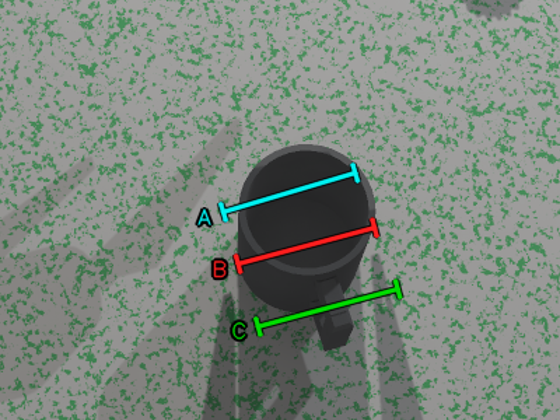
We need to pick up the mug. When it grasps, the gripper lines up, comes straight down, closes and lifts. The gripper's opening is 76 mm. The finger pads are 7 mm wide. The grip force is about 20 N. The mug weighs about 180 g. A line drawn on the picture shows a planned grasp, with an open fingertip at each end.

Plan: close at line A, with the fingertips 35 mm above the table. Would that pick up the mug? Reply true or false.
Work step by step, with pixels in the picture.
Open fingertips: (223, 211) and (355, 172)
Way in: clear.
The fingers overlap it by 47 mm from their tips.
They meet a corner or a slope.
That's too steep for friction to hold.
Answer: false
